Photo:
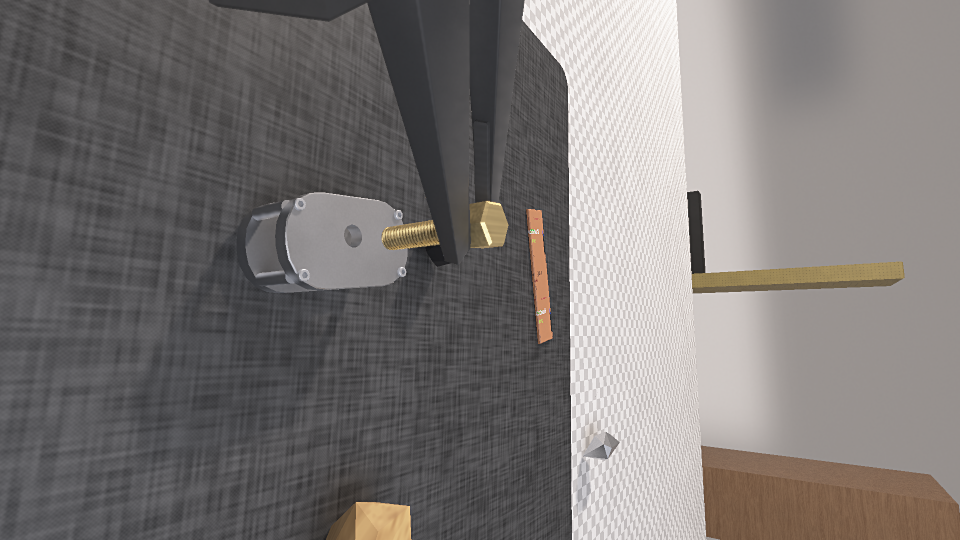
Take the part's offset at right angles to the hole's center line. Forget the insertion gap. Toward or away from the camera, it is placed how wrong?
Too much toward the camera
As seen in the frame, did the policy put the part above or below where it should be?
Below
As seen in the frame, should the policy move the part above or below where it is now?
Above
